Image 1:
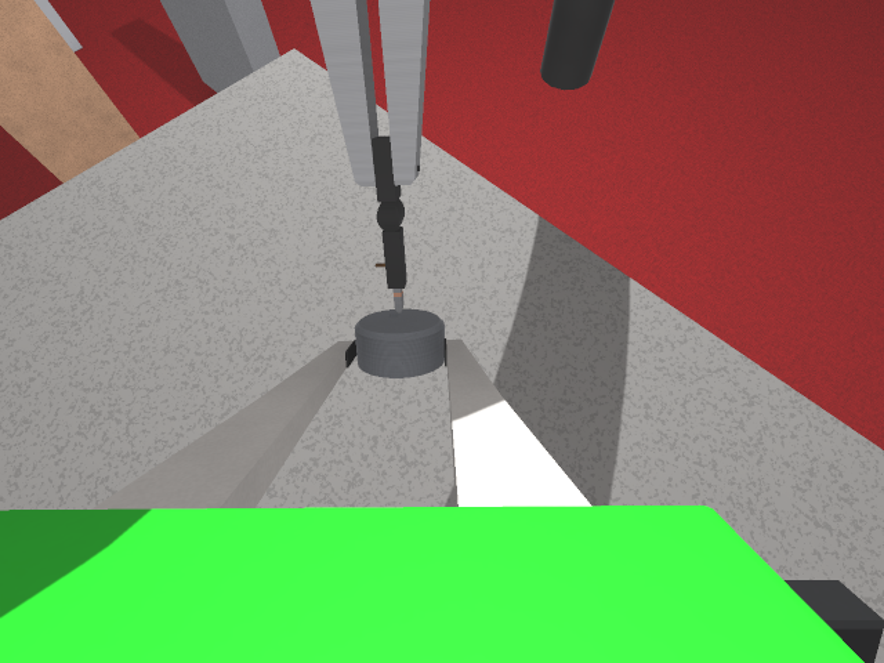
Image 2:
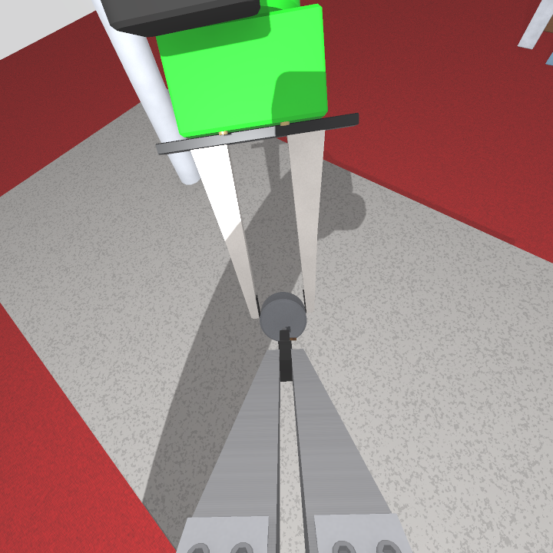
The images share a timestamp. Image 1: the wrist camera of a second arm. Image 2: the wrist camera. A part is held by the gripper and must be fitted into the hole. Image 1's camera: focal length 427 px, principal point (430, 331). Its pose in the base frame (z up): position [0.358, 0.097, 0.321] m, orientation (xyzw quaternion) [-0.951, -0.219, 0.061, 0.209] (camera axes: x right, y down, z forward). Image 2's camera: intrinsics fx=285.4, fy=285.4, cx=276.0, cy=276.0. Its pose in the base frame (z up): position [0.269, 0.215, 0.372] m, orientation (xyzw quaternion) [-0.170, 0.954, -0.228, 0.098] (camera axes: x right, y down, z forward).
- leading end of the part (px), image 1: (399, 311)
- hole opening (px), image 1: (393, 315)
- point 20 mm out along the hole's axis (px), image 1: (391, 266)
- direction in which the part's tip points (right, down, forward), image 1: [0.05, 0.88, 0.47]
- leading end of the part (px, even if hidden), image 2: (284, 329)
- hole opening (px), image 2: (288, 329)
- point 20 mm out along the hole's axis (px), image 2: (288, 343)
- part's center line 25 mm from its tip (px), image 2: (284, 342)
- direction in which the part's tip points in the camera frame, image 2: [0.02, -0.15, 0.99]
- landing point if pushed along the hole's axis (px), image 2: (284, 328)
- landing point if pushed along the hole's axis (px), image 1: (400, 316)

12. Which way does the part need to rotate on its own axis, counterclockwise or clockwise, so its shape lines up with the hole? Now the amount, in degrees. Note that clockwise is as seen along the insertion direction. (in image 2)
Hard to tell from this view: somewhere between 28° clockwise and 17° counterclockwise. A closer look or another angle would help.

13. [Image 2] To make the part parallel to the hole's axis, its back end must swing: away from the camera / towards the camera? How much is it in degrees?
9° away

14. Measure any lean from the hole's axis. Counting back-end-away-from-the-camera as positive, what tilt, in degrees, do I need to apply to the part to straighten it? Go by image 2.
9 degrees

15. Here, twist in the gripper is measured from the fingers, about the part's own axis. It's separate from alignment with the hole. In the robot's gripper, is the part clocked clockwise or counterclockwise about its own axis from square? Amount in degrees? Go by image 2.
Hard to tell from this view: probably between 13° clockwise and 32° counterclockwise. I'd look again from closer, or from another side.
